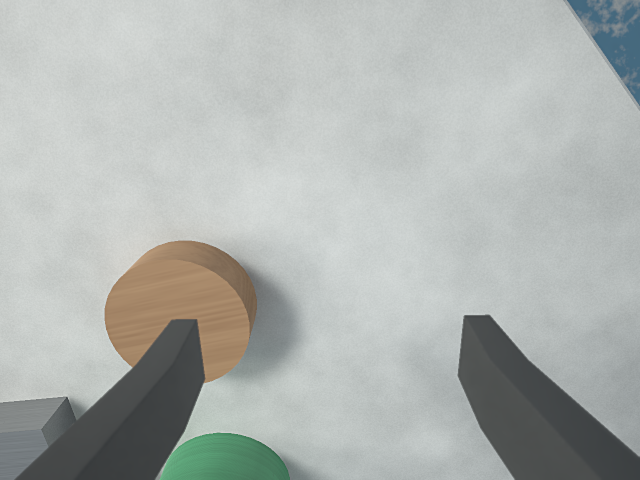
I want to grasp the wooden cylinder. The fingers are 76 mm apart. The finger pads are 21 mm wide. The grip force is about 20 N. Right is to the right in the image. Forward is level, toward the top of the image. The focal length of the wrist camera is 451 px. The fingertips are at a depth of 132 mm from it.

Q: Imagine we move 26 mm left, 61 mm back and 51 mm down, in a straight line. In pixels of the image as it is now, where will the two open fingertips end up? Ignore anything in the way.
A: [186, 400] and [356, 398]

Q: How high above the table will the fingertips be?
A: 45 mm

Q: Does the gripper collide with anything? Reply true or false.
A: false
